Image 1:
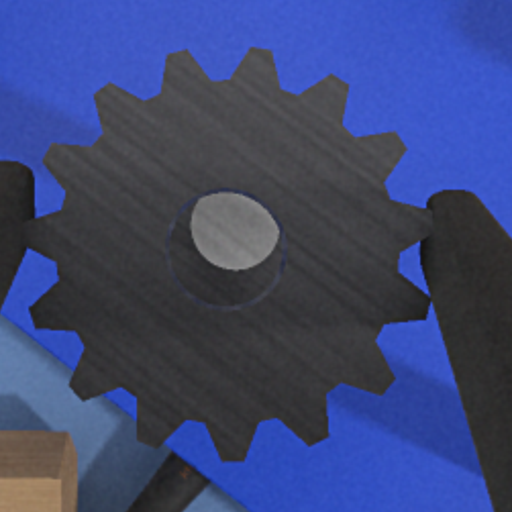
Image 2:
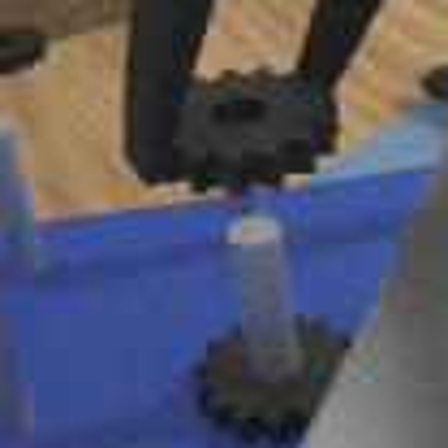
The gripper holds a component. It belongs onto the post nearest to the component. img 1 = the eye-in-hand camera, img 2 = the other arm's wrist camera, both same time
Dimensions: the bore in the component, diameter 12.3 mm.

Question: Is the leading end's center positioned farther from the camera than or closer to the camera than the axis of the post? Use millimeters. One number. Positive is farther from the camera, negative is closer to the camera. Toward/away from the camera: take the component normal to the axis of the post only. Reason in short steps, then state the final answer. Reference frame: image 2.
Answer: Leading end at (243, 143), post at (253, 230)
Gap along the axis ≈ 24.0 mm
Pushed straight on, it lands at (257, 238)
Its miss has a component of 8.9 px closer to the camera
Scale that way ≈ 2.46 px/mm
Offset = 8.9 / 2.46 = 3.6 mm
Answer: -3.6
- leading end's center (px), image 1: (225, 249)
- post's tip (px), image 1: (235, 225)
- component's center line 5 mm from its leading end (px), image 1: (225, 249)
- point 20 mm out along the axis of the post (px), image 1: (240, 220)
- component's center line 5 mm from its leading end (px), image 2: (240, 122)
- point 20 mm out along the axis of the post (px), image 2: (242, 152)
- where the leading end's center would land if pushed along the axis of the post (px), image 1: (222, 249)
